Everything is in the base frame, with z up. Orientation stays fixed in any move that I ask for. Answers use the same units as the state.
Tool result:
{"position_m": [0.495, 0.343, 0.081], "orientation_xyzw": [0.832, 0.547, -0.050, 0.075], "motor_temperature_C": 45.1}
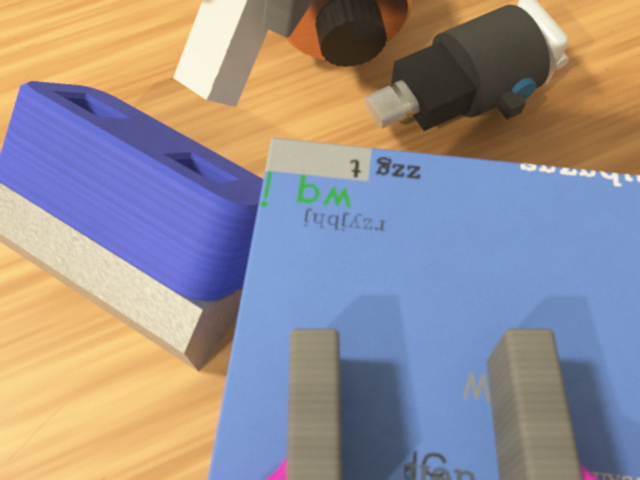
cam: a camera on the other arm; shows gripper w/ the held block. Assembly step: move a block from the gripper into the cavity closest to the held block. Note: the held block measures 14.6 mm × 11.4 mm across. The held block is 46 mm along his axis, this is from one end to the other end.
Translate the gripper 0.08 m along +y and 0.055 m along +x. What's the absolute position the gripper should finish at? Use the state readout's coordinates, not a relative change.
[0.550, 0.423, 0.081]
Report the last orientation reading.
[0.832, 0.547, -0.050, 0.075]
